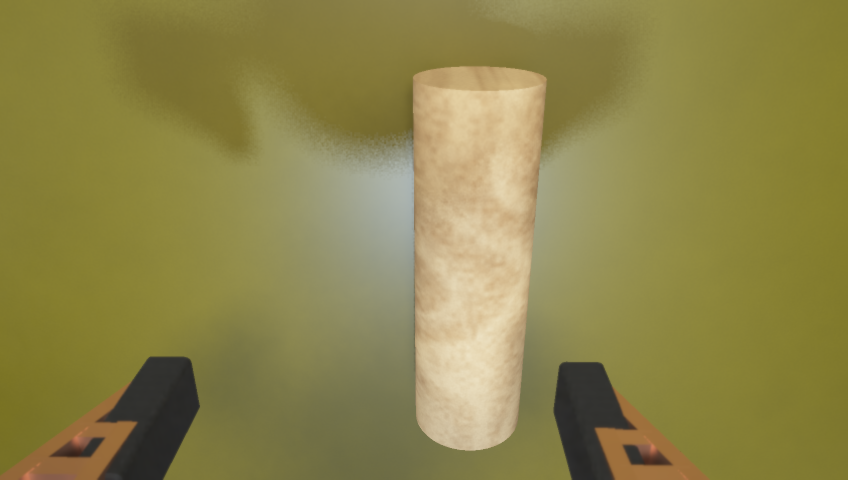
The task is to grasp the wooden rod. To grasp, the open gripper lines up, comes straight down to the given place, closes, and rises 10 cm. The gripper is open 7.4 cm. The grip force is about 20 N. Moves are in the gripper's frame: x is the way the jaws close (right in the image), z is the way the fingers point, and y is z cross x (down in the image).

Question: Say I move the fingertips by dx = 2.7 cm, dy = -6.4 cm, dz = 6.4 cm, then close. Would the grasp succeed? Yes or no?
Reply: No

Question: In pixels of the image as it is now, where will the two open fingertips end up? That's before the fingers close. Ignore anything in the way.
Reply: (350, 22) and (640, 26)

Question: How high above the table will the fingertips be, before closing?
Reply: 2.0 cm

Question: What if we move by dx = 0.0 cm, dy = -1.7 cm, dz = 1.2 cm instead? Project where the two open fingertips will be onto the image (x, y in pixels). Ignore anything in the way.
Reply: (203, 283) and (553, 288)

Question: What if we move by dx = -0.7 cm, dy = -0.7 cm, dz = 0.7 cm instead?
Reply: (168, 337) and (519, 341)

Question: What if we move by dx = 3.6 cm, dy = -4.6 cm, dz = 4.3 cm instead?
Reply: (382, 114) and (694, 118)

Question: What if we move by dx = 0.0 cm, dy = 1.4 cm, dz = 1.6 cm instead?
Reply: (229, 387) and (536, 391)

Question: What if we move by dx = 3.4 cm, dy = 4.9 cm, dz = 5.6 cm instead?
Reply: (384, 394) and (613, 398)

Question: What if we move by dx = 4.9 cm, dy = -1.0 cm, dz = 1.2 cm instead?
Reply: (433, 314) and (774, 319)

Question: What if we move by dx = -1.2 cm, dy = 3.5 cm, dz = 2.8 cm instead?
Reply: (206, 418) and (477, 422)

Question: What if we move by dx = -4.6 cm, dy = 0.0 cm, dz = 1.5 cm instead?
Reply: (17, 338) and (340, 342)
